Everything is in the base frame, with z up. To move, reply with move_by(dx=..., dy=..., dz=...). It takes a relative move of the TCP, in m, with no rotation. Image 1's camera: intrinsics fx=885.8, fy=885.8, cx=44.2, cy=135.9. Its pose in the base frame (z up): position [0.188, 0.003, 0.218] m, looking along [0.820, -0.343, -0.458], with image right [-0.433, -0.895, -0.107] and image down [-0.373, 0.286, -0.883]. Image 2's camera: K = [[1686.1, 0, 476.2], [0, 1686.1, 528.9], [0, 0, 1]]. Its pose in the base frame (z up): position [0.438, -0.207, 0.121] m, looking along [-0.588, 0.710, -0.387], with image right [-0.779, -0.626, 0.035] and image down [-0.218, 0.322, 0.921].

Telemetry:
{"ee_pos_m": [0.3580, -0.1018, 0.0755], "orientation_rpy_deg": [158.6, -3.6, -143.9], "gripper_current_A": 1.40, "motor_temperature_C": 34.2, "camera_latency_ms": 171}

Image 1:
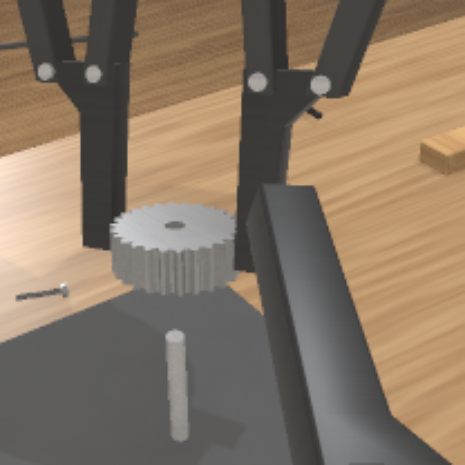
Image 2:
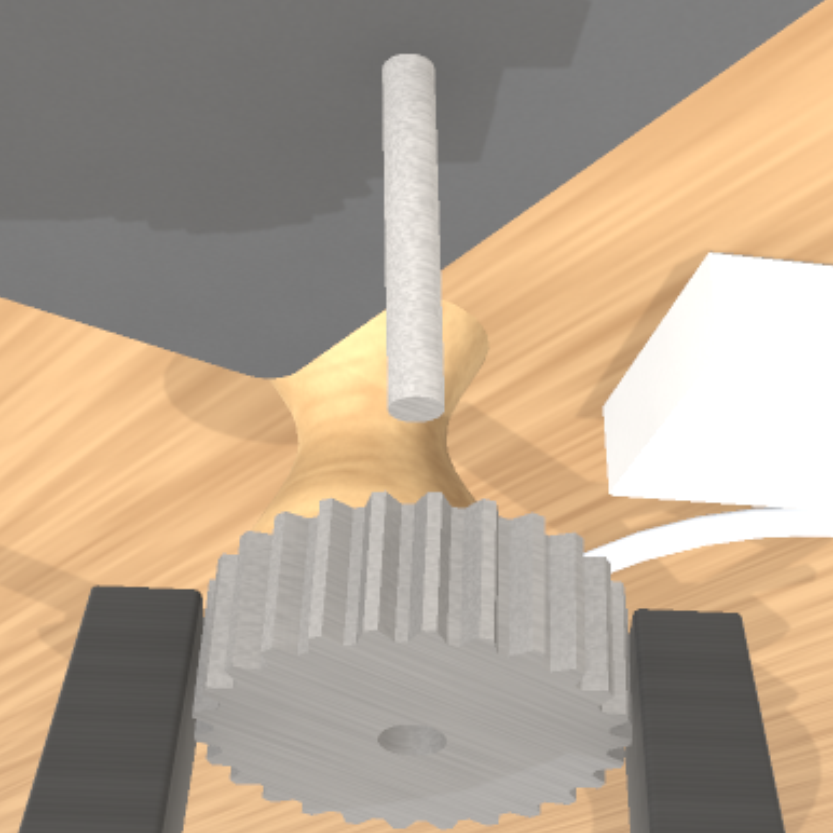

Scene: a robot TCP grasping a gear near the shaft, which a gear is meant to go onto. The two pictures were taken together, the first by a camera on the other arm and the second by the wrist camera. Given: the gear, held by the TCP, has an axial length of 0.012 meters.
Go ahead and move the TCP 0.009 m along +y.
move_by(dx=0.0000, dy=0.0090, dz=0.0000)

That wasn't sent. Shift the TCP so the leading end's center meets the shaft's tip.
move_by(dx=-0.0027, dy=0.0031, dz=-0.0209)
